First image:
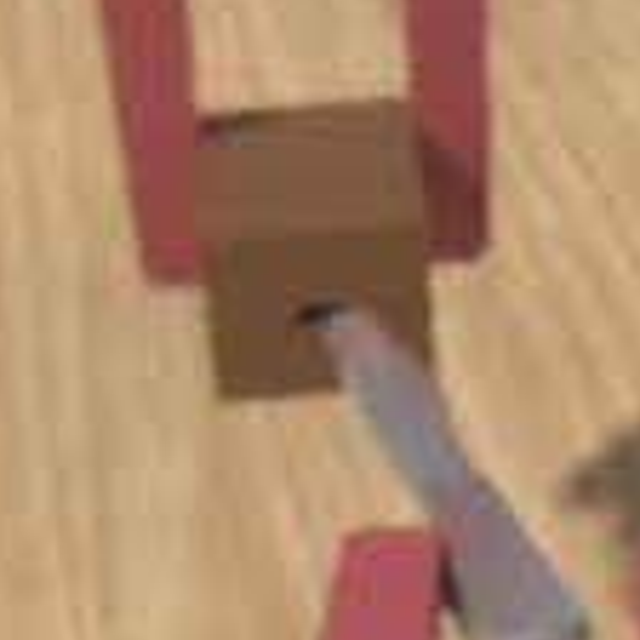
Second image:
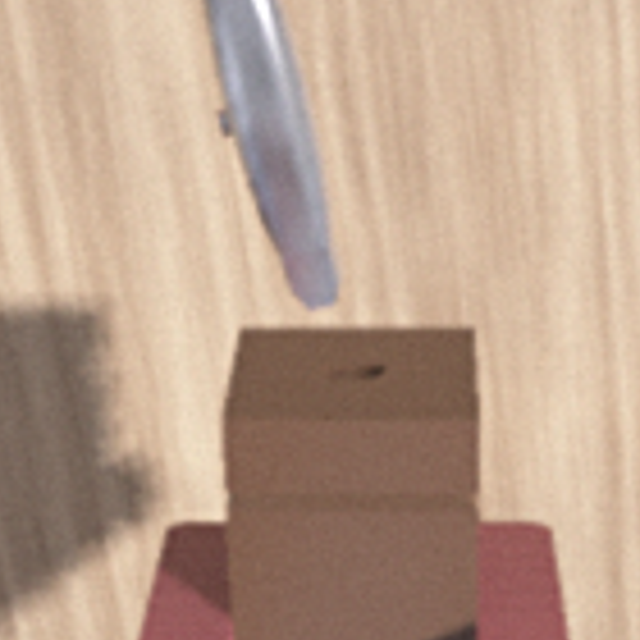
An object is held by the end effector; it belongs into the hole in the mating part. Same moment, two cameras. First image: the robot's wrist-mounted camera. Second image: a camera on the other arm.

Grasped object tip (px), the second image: (321, 306)
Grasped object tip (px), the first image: (346, 314)
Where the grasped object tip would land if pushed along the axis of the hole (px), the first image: (341, 266)
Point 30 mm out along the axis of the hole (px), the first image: (339, 534)

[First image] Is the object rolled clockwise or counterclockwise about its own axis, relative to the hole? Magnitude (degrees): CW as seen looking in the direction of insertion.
Hard to tell from this view: somewhere between 9° clockwise and 22° counterclockwise. I'd look again from closer, or from another side.

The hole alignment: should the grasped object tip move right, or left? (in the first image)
Left

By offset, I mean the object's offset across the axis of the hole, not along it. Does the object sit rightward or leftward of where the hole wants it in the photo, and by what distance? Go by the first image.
Rightward, 2.1 mm
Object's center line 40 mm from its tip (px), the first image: (509, 611)

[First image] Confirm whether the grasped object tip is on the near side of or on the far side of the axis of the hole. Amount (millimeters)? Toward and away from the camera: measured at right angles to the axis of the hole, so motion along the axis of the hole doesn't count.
Near side, 4.5 mm

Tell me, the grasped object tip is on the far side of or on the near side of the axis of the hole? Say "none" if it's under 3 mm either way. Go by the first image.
Near side
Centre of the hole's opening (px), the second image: (353, 370)
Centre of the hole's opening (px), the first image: (320, 315)

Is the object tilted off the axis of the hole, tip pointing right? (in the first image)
No

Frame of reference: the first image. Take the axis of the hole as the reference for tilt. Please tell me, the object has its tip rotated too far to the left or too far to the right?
Too far to the left.
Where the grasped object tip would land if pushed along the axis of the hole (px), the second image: (323, 397)
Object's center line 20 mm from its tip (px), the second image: (253, 47)
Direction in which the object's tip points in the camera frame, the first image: [-0.34, -0.46, 0.82]

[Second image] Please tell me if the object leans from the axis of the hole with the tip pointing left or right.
Right
